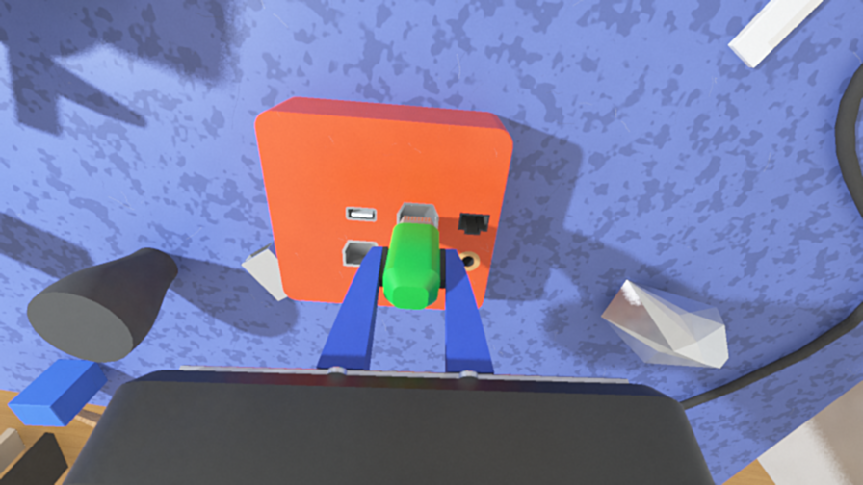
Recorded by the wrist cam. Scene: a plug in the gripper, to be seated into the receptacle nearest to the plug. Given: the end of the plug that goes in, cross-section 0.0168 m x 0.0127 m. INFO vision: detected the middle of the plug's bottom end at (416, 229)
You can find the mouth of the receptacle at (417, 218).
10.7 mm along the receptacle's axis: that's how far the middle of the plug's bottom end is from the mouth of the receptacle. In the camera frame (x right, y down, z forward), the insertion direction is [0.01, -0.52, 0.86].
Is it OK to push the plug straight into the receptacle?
Yes. It's lined up and straight, so guide it straight in.

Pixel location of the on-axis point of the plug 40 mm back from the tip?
(411, 284)

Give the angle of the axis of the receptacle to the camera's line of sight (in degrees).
27 deg

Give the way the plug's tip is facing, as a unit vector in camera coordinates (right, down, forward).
[0.01, -0.52, 0.86]

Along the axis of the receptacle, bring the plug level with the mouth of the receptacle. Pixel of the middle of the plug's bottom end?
(417, 218)

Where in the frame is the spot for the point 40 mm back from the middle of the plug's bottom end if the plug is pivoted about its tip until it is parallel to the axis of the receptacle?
(411, 284)
